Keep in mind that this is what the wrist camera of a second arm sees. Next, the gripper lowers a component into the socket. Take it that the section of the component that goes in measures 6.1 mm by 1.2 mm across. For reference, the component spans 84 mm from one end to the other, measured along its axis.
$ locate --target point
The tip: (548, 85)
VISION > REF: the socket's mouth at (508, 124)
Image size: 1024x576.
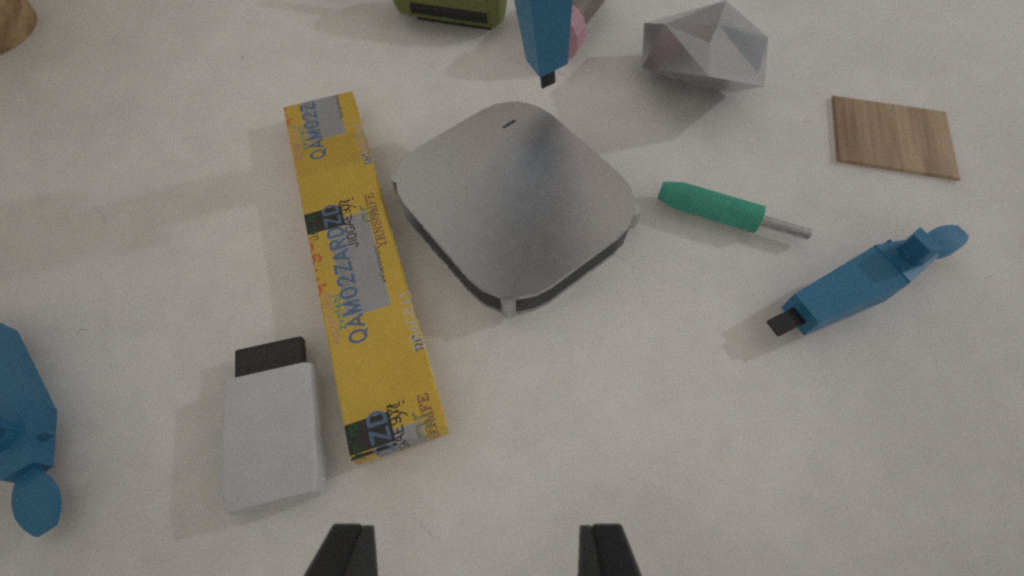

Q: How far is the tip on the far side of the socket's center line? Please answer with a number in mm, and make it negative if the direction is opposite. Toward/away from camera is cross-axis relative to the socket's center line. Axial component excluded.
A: 13.2

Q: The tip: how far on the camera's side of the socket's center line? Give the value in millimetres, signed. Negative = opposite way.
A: -13.2

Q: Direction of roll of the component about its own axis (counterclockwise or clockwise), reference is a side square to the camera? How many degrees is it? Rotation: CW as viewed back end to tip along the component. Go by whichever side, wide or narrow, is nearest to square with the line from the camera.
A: 27 degrees counterclockwise

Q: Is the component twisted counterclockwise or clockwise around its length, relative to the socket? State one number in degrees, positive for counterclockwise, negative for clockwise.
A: -11

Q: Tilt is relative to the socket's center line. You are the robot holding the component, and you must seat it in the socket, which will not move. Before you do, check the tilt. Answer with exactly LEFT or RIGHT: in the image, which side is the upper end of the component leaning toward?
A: LEFT

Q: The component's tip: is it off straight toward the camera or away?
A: Away, by 4°.

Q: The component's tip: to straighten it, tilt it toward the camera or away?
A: Toward, by 4°.

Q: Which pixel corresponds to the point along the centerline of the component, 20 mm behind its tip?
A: (545, 41)

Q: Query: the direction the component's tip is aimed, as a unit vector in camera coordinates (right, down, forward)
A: [0.11, 0.41, 0.90]

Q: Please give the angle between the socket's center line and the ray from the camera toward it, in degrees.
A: 45

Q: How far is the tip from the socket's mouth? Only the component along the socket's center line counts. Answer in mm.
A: 7.5 mm

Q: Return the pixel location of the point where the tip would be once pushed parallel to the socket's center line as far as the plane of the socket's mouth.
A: (547, 100)

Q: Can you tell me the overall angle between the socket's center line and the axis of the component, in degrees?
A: 7
